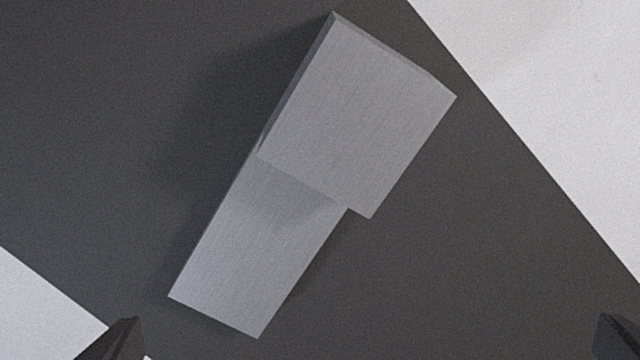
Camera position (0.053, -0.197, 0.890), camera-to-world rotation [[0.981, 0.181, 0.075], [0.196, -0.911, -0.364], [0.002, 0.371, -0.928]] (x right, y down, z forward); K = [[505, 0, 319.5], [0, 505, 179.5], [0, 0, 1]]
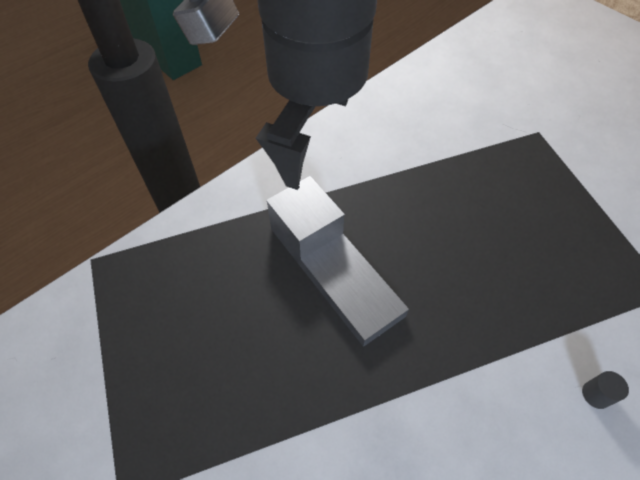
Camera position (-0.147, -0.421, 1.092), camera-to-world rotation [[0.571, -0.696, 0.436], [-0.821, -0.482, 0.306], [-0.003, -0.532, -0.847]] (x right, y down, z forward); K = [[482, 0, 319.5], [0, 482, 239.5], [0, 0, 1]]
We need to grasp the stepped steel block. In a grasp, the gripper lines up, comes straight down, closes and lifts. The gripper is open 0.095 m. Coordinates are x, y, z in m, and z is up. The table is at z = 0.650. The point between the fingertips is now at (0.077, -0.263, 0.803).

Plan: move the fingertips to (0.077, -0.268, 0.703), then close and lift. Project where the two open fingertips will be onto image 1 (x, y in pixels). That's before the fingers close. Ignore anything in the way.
(223, 179) and (461, 177)

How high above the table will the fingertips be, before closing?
0.053 m

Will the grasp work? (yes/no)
no
